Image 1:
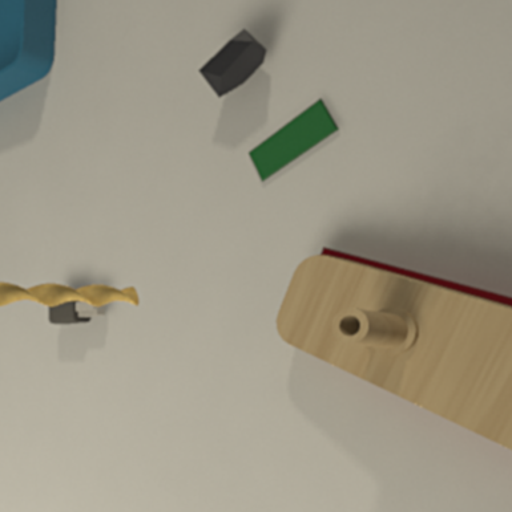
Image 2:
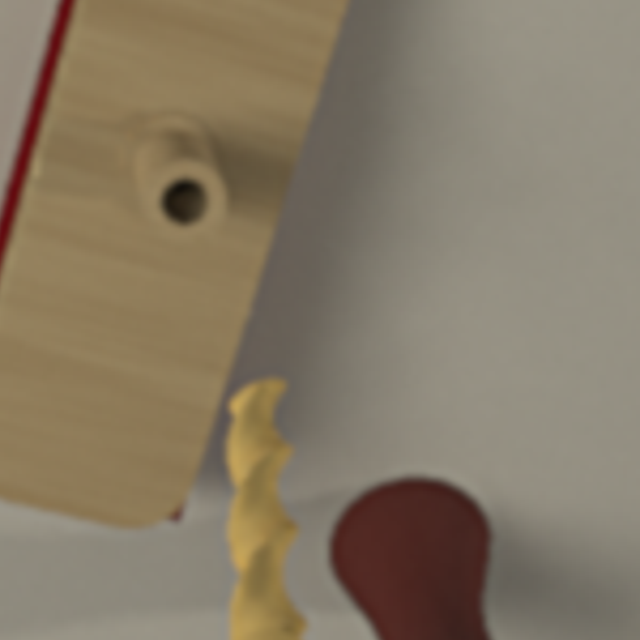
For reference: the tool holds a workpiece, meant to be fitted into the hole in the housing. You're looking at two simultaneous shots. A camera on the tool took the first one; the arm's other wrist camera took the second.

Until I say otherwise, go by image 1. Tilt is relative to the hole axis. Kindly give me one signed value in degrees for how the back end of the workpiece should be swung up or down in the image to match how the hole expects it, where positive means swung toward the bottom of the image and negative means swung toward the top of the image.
-5°

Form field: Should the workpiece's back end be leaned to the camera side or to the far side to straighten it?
The back end should be leaned 4° to the far side.

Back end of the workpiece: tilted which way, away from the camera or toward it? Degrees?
Toward the camera, 4°

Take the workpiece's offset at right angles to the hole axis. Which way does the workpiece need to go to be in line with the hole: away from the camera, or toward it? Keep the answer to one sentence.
It needs to go toward the camera.

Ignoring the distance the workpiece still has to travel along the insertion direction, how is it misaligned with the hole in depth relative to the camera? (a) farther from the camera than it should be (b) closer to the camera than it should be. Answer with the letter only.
a

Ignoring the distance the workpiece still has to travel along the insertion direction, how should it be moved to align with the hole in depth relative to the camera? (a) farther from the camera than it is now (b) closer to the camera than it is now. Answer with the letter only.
b
